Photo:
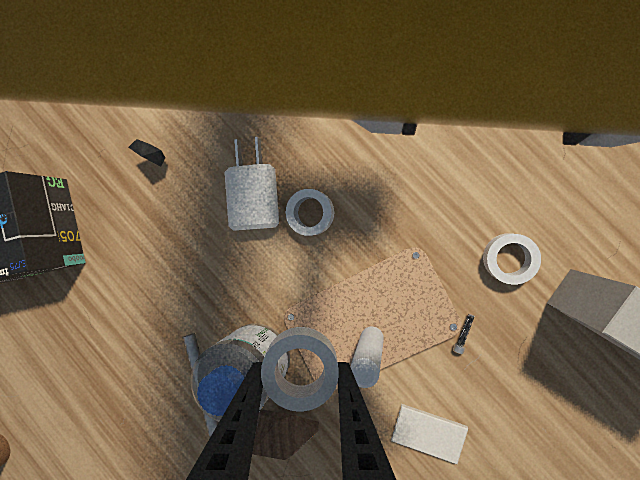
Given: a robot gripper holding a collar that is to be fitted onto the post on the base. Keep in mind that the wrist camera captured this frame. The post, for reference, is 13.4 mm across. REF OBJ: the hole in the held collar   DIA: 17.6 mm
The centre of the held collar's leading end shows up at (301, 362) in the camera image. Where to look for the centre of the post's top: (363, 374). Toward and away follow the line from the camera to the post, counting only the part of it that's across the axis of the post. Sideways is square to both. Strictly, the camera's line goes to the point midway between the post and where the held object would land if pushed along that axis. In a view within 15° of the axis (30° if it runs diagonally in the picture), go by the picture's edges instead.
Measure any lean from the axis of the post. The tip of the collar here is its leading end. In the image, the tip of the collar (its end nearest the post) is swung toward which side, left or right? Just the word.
left
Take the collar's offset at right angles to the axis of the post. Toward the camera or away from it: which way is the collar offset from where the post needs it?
Toward
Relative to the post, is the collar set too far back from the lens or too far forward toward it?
Too far forward toward the lens, 5.1 mm.
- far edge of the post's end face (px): (359, 384)
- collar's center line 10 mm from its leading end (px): (299, 371)
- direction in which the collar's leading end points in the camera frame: [0.00, -0.04, 1.00]
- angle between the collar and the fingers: 17 degrees
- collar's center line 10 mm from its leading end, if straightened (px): (294, 371)
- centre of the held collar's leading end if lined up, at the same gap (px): (357, 404)
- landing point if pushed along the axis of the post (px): (316, 340)
